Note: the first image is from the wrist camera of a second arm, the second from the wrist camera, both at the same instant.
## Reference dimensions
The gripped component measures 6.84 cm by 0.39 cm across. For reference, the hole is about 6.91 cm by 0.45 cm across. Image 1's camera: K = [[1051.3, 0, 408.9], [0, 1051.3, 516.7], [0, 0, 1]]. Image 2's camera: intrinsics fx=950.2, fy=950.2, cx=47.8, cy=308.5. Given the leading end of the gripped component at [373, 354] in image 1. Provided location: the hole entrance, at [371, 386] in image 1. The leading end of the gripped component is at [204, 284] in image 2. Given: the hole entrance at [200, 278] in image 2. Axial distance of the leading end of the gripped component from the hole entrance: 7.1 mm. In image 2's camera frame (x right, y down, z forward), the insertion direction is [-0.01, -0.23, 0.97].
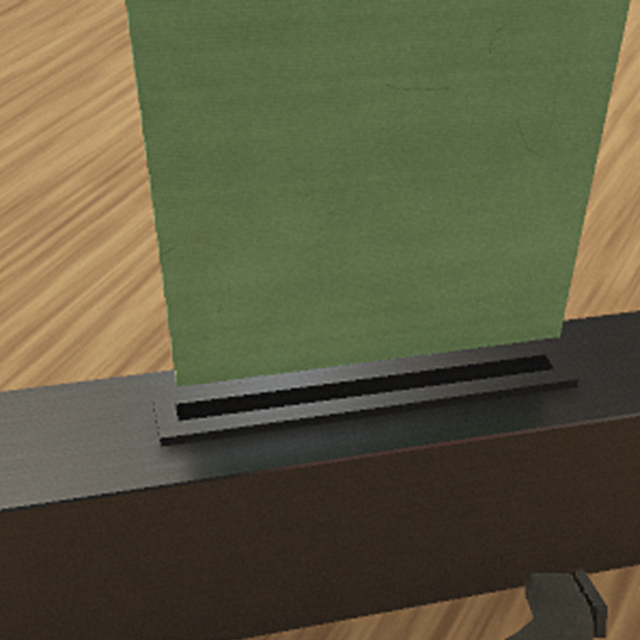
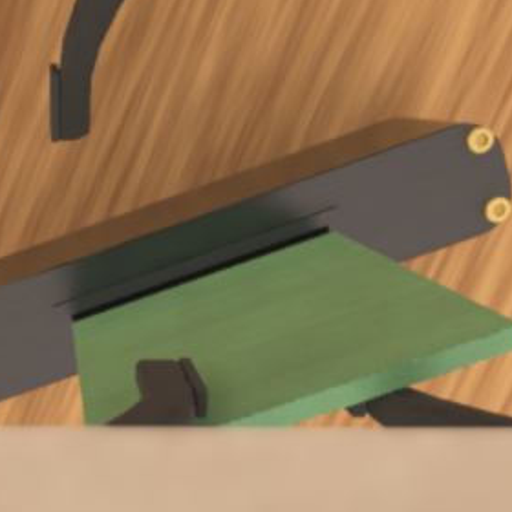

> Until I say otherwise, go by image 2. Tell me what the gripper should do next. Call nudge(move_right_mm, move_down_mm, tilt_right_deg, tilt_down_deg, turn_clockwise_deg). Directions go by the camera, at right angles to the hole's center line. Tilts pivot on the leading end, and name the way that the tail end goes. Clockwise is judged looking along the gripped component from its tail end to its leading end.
nudge(0.2, -0.1, 0, 0, 0)
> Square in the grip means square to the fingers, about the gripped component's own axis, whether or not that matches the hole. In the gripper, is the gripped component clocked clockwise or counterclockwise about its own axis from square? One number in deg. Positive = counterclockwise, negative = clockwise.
20
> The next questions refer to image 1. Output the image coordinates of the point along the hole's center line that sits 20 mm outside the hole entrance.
[375, 293]
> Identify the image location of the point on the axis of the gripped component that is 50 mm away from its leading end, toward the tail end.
[387, 73]
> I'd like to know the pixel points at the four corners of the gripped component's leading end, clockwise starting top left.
[174, 373], [552, 324], [559, 337], [177, 388]
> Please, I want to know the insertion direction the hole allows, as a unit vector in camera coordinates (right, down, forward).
[-0.06, 0.67, 0.74]
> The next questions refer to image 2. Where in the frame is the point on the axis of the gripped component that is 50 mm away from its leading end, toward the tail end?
[246, 336]
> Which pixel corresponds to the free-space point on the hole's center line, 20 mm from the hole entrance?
[214, 295]
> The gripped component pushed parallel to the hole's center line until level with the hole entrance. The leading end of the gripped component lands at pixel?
[199, 279]
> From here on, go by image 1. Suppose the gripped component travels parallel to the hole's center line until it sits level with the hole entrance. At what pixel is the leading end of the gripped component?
[372, 385]
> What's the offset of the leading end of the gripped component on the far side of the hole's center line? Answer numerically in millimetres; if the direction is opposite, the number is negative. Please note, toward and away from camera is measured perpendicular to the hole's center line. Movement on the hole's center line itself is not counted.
0
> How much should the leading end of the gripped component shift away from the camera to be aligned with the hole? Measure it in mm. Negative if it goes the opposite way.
0
